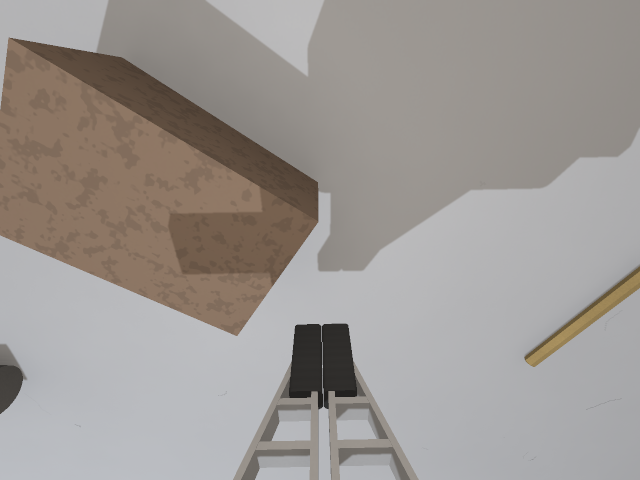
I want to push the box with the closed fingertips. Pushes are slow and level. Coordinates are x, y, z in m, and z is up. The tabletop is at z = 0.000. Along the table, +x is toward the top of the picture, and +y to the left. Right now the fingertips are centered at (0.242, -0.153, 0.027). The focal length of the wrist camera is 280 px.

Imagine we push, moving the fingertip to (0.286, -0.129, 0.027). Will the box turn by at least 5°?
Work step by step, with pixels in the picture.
The push goes from (321, 332) to (246, 232).
In the picture, it goes mostly up.
The center of mass is at (181, 201). Projected to the push's height, it's at (170, 211).
The push's line passes right of the center of mass.
Pushing up, right of the center of mass, turns it counterclockwise.
Answer: Yes.
